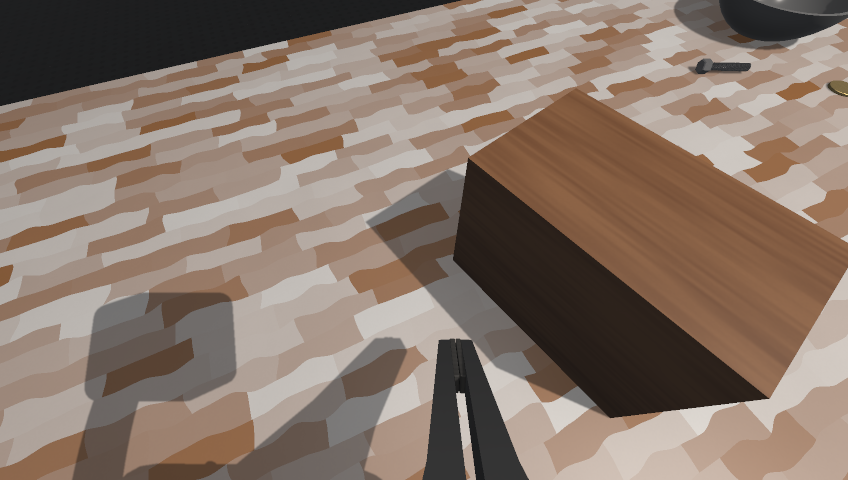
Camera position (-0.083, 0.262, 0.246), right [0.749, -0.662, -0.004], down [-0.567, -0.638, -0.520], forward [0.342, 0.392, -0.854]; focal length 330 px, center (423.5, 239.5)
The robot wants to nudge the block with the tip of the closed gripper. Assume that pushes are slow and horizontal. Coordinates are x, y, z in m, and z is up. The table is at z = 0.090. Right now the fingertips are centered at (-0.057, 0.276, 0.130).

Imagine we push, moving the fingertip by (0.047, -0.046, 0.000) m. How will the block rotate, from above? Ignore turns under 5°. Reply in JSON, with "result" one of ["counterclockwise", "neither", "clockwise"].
{"result": "counterclockwise"}

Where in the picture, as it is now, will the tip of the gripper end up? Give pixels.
(649, 356)

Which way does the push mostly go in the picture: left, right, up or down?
right

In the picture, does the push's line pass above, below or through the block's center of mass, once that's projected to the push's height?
Below it
